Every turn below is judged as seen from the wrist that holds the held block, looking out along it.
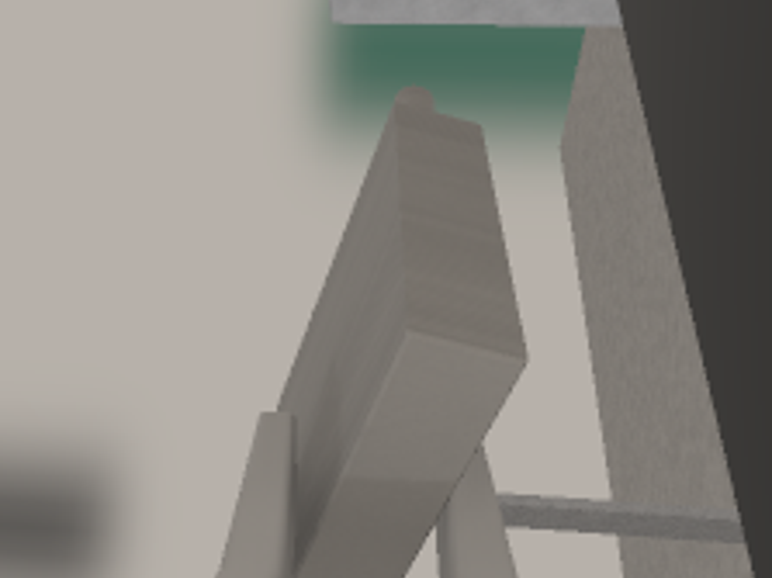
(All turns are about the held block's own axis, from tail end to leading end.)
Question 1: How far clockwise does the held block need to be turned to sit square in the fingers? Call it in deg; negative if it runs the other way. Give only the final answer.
-17
